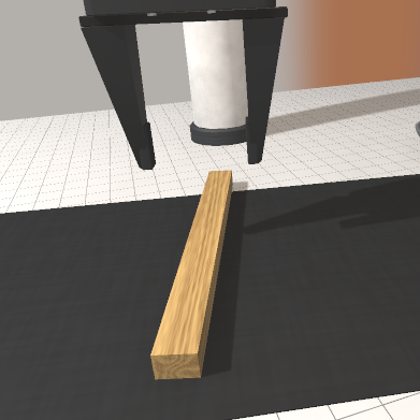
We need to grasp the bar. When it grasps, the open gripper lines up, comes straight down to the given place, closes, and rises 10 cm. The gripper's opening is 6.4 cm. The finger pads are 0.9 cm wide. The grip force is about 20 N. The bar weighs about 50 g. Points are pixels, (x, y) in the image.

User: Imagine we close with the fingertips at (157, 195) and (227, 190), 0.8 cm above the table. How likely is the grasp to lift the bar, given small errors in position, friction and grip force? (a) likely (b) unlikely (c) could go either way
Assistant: c
